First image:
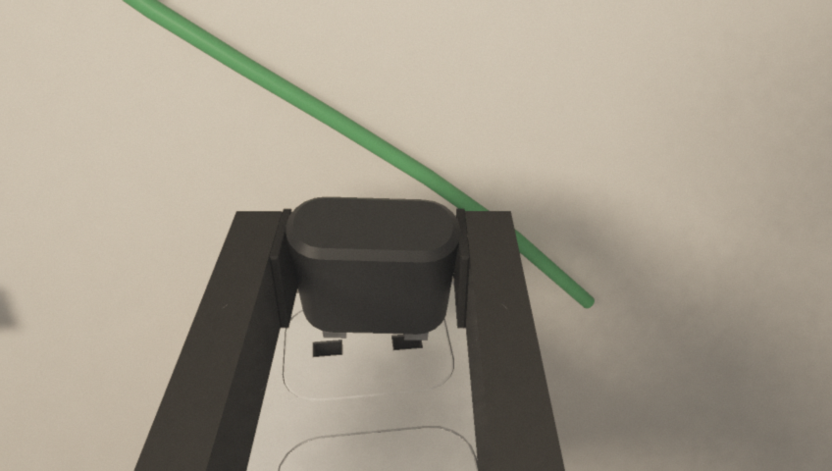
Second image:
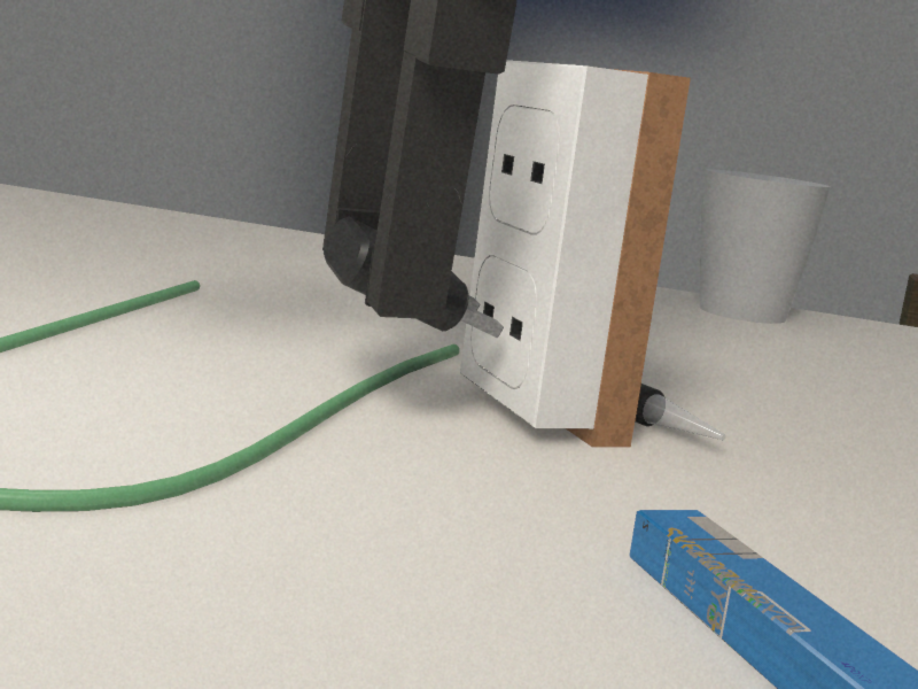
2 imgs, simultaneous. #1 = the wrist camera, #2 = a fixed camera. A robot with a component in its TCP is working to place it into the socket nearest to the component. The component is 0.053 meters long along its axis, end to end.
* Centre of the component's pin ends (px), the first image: (375,333)
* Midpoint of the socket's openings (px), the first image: (367,344)
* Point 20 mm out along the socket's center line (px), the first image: (364,289)
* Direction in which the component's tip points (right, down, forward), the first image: [-0.04, 0.55, 0.83]
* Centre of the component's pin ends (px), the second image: (486,317)
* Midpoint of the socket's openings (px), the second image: (501,320)
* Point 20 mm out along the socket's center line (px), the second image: (442,317)
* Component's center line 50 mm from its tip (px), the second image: (350,251)
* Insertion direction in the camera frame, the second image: [0.92, 0.03, 0.38]
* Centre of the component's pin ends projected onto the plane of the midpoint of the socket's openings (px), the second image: (498,318)
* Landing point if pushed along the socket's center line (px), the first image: (376,344)
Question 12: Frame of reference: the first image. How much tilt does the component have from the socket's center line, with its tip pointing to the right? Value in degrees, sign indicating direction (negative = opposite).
0
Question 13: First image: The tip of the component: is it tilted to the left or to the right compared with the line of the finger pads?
Left
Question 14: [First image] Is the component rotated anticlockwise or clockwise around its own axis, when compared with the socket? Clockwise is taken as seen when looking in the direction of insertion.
Clockwise
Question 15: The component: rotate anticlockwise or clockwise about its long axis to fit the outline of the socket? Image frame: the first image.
Anticlockwise
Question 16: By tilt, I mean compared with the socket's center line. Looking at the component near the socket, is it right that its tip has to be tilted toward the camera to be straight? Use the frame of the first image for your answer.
Yes
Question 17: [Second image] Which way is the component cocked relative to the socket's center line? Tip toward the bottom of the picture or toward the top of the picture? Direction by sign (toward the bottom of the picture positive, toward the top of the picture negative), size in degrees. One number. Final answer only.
21
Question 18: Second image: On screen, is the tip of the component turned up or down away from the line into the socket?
down
